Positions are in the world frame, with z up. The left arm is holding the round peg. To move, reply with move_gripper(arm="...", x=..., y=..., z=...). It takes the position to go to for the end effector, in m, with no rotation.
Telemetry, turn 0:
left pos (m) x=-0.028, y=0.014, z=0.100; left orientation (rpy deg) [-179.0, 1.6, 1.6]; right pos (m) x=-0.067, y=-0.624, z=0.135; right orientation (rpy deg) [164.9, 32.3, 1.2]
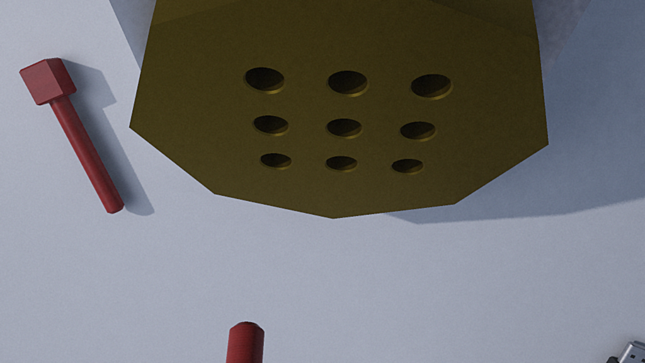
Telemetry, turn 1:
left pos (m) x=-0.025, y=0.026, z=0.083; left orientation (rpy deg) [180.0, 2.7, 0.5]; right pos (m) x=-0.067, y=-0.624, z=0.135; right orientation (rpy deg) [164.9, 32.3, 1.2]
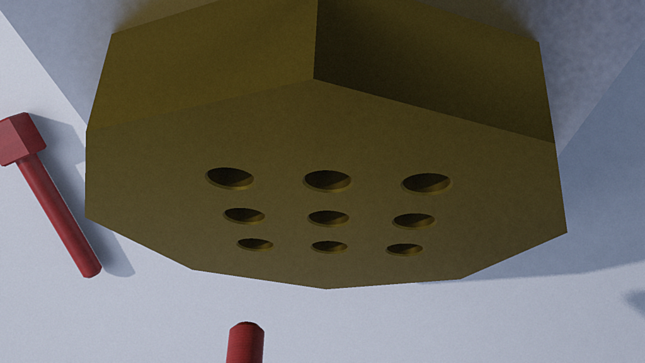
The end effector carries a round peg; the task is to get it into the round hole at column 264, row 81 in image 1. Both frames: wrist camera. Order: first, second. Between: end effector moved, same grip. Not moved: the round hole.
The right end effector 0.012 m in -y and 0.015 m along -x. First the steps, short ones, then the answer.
Now at x=-0.067, y=-0.624, z=0.135
Move by x=-0.015, y=-0.012, z=0.000
x: -0.067 - 0.015 = -0.082
y: -0.624 - 0.012 = -0.636
z: 0.135 + 0.000 = 0.135
=> move_gripper(arm="right", x=-0.082, y=-0.636, z=0.135)
